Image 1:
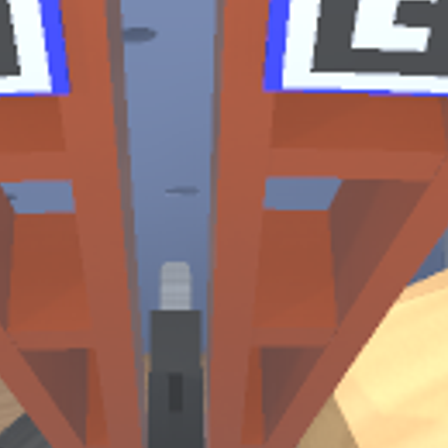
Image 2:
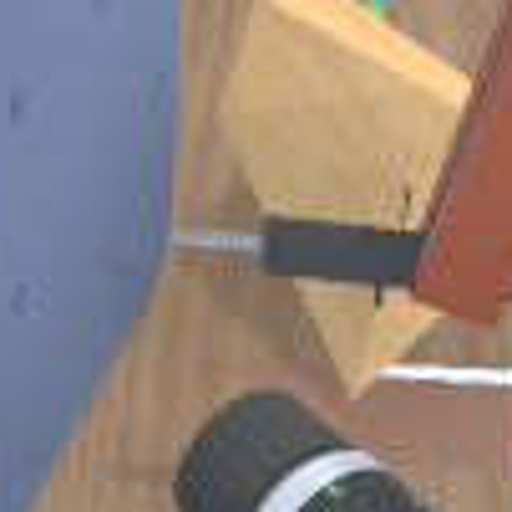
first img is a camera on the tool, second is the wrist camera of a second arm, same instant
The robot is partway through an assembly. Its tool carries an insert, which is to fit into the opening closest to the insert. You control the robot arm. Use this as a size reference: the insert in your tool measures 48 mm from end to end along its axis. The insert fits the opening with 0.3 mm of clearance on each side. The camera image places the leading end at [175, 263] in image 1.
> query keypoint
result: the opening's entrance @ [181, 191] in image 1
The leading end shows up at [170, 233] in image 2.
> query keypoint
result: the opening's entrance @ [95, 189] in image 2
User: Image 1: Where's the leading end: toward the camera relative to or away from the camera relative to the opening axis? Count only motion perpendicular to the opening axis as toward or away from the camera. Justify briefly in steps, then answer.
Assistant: Image 1: leading end at [175, 263], opening at [181, 191]
Image 2: leading end at [170, 233], opening at [95, 189]
Let g be the gap along the axis, d the offset away from image 1's camera, and s the offset to the right in image 1
s ≈ 1.7 mm
In image 1 it looks 9.2 mm out along the axis: 0.67 g + 0.75 d - 0.01 s = 9.2
In image 2 it looks 10.0 mm out along the axis: 0.96 g + 0.05 d + 0.27 s = 10.0
Solving: g = 9.8 mm, d = 3.6 mm
Answer: away
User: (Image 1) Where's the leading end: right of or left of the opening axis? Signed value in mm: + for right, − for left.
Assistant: 1.7
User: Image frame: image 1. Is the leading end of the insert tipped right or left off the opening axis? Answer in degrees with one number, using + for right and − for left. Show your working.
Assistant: Leading end at [175, 263]
30 mm back along its center line: [176, 440]
If it were straight, that would be at [128, 442]
The difference has a component of 45.3 px right
At about 8.75 px/mm, that's 45.3 / 8.75 = 5.2 mm
Its tail end leans asin(5.2 / 30) = 10° that way, so its leading end points left
Answer: -10
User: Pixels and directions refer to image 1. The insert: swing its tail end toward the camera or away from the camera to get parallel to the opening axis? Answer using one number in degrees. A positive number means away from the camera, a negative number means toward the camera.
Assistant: 4
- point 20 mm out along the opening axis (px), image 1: [152, 296]
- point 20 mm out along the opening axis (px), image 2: [254, 222]
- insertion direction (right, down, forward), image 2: [-0.95, -0.18, 0.26]
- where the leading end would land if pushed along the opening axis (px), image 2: [94, 217]
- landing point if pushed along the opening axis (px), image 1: [188, 214]
